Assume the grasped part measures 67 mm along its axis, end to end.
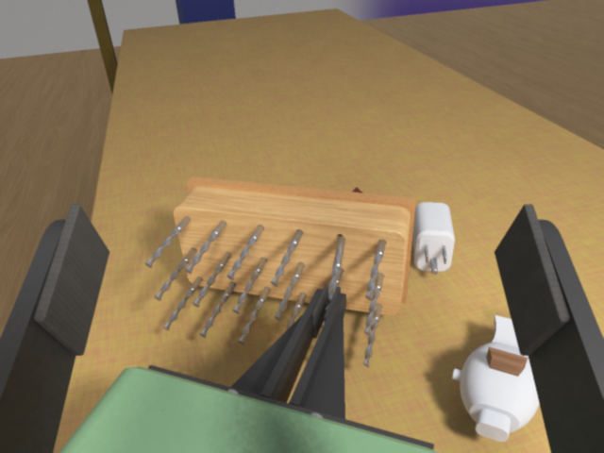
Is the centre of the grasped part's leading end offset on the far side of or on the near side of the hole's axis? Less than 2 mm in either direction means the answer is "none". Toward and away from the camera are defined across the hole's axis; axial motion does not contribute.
none
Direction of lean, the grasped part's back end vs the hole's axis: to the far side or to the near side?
near side
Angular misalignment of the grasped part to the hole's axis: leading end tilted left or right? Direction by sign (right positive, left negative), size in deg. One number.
-5
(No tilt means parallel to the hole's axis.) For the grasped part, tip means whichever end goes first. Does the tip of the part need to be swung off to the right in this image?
Yes.
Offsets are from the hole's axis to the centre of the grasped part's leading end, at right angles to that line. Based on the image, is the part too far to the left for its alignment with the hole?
No
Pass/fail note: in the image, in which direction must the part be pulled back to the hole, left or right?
Left
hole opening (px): [340, 237]
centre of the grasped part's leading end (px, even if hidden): [341, 238]
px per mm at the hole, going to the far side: 1.3
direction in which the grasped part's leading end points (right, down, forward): [0.16, -0.52, 0.84]
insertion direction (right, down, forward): [0.27, -0.55, 0.79]
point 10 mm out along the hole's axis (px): [336, 246]
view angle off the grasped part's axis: 33°
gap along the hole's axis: 0.4 mm
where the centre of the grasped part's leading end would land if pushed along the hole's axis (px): [342, 238]
